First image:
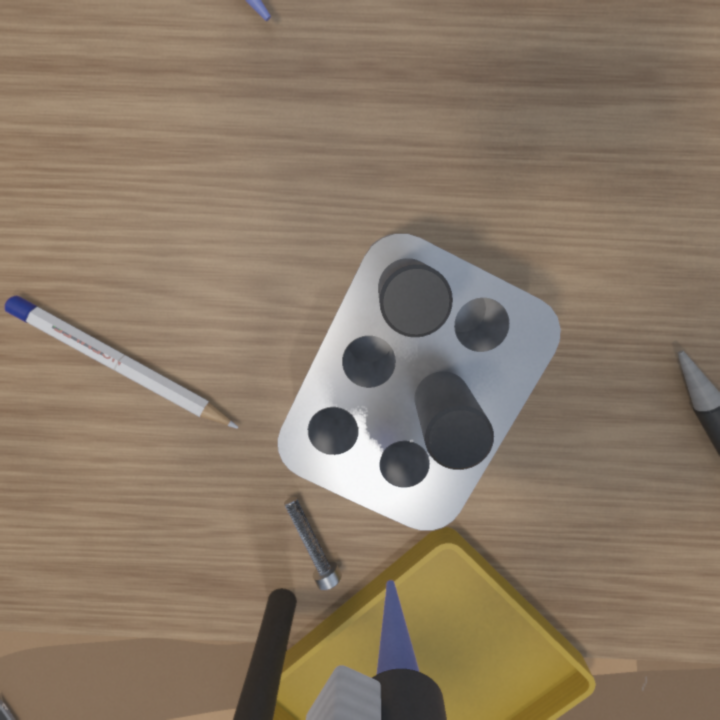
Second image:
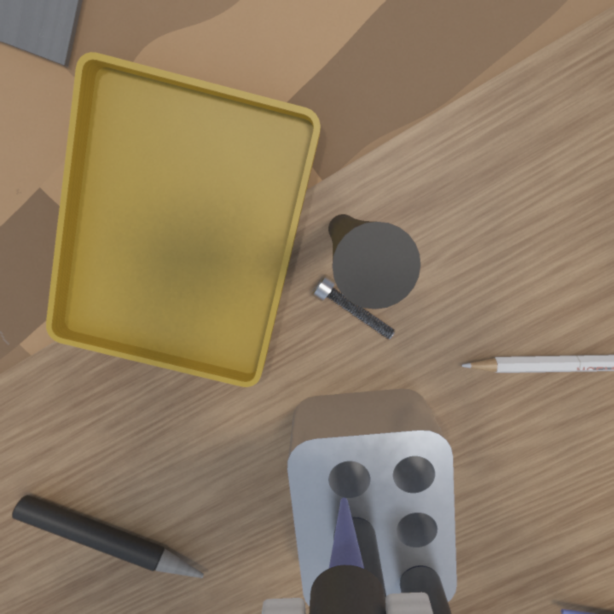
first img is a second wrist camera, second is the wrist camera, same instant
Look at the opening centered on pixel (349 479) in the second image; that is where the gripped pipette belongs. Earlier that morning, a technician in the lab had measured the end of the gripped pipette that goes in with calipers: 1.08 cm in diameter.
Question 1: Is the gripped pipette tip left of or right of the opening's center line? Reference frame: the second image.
left
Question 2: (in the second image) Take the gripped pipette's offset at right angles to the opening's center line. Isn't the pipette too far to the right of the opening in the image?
No
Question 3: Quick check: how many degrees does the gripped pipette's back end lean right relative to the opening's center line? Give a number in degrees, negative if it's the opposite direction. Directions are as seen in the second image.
-2
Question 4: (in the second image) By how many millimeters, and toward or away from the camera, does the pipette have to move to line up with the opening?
18 mm away from the camera.
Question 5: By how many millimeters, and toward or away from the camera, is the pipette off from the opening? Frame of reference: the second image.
18 mm toward the camera.
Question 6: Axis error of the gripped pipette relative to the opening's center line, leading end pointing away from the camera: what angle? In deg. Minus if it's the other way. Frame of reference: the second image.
1
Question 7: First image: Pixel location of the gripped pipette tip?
(390, 583)
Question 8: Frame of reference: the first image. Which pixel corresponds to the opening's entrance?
(404, 464)
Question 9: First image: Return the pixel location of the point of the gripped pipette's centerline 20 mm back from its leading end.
(395, 641)
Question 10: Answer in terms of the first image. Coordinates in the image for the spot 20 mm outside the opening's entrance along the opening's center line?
(408, 493)
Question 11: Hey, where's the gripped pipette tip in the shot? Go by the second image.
(344, 500)
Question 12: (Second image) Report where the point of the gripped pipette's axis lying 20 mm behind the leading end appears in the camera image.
(345, 546)
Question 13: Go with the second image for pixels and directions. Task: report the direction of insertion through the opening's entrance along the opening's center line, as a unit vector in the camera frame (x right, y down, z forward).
[0.02, -0.23, 0.97]
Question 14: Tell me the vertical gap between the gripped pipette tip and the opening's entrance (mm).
37
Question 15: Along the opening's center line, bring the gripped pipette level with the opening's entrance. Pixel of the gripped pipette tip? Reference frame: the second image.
(338, 439)
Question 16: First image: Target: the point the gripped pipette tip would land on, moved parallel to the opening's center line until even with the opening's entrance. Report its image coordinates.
(386, 512)
